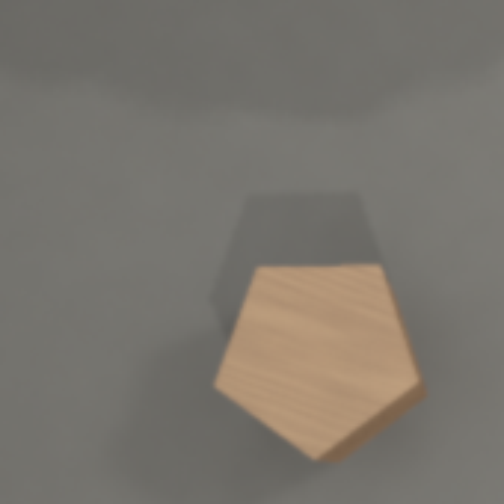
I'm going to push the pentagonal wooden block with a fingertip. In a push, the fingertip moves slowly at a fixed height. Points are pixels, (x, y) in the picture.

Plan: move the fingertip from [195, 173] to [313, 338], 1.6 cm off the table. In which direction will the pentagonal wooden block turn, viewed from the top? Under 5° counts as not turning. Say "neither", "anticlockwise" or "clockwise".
neither
